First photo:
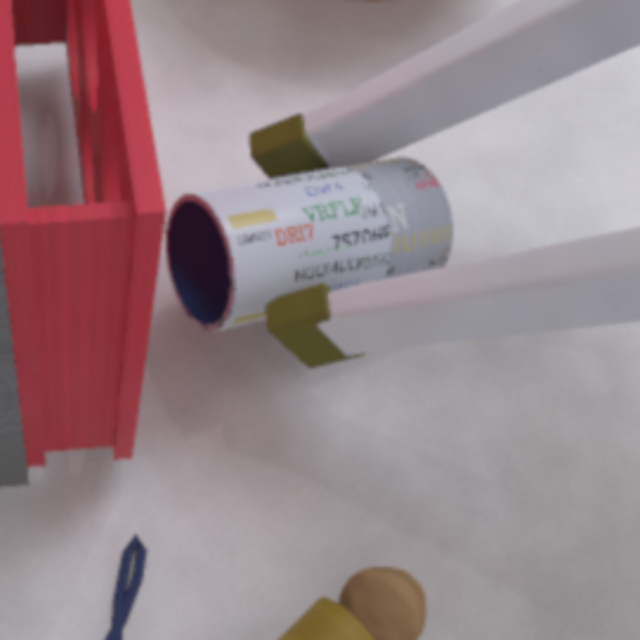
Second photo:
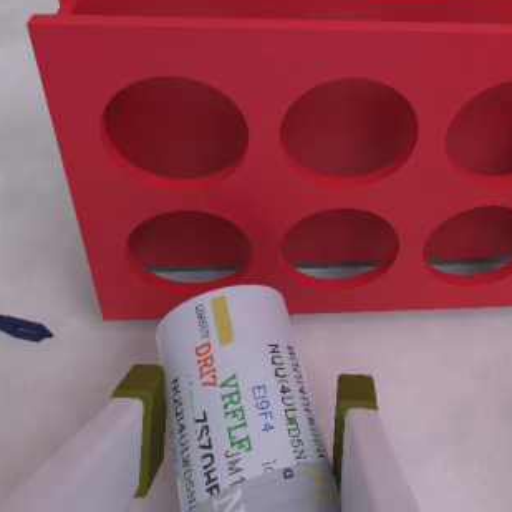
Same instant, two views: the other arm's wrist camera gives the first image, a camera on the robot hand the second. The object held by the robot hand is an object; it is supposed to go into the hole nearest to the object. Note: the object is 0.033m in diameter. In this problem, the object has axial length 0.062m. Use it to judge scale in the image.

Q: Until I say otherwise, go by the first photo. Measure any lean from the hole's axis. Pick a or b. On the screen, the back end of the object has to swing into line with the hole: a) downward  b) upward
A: a
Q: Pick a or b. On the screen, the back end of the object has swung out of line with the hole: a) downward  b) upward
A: b
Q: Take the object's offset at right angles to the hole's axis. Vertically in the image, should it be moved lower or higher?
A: Lower
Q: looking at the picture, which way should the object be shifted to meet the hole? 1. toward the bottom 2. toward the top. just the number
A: 1
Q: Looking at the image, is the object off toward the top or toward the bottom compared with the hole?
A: It's off toward the top of the image.
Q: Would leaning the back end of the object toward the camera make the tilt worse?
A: No
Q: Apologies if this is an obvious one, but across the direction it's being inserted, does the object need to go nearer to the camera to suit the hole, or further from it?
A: nearer
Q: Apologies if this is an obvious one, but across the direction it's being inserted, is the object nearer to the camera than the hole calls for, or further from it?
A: further
